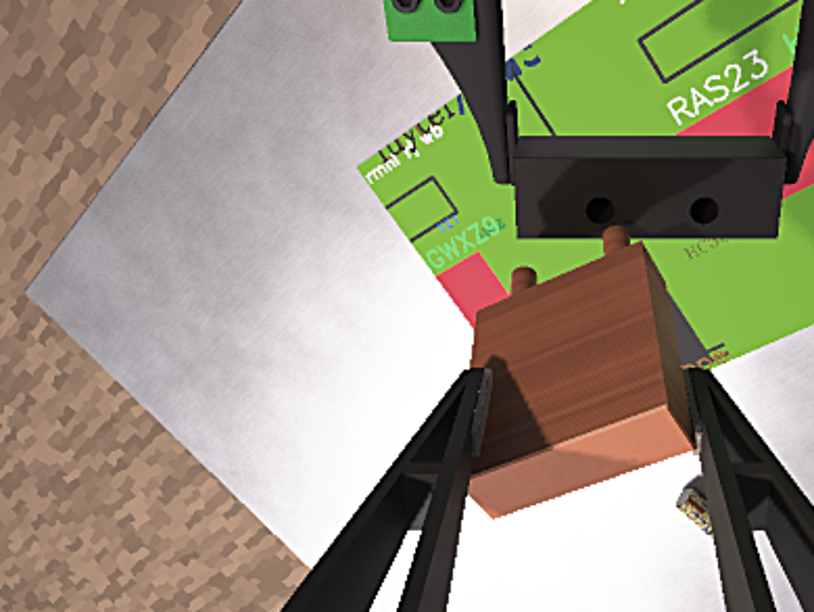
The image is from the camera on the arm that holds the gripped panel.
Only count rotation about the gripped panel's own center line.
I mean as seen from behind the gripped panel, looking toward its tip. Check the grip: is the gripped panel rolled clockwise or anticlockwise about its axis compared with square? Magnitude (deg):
anticlockwise, 27.1 degrees
